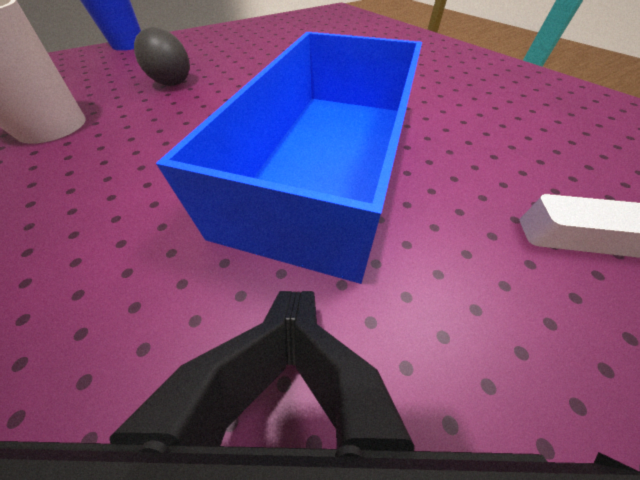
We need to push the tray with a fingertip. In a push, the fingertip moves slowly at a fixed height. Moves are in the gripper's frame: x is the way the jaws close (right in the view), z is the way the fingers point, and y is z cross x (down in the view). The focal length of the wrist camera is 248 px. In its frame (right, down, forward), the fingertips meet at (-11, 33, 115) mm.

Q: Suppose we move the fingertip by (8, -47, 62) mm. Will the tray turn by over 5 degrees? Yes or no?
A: No

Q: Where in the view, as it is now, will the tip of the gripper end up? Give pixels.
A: (317, 195)
